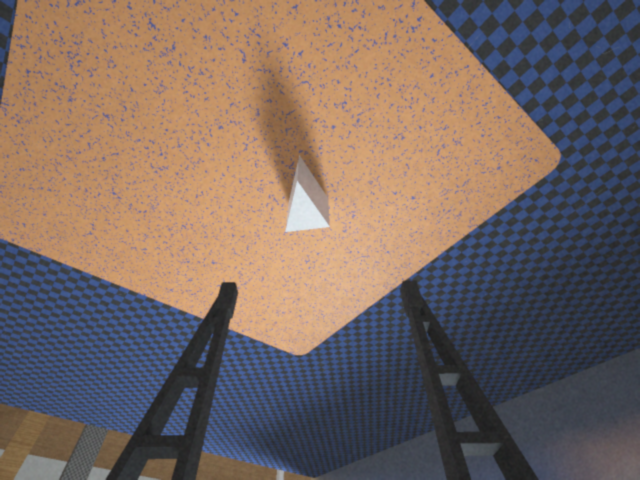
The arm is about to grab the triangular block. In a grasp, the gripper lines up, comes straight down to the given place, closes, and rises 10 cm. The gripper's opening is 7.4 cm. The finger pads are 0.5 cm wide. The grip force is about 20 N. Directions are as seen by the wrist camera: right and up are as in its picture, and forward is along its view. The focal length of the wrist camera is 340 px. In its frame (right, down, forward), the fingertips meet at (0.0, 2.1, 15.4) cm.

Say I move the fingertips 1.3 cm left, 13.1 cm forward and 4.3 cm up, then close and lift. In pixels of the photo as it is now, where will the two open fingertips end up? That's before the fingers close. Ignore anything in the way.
(259, 214) and (347, 213)

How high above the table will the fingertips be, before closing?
2.2 cm

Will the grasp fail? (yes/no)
no

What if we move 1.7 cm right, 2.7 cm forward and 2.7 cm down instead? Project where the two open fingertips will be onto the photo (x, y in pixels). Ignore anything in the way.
(281, 330) and (420, 329)

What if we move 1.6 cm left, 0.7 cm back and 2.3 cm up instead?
(195, 236) and (366, 235)

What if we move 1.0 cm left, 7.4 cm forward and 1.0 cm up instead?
(249, 257) and (359, 256)

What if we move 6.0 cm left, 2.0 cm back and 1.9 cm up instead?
(73, 246) and (261, 244)

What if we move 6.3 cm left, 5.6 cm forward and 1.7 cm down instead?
(157, 302) and (277, 300)

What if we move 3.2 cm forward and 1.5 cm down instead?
(251, 306) and (386, 305)

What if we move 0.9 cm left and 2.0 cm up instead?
(217, 242) and (381, 241)

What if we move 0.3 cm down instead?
(237, 294) and (400, 292)
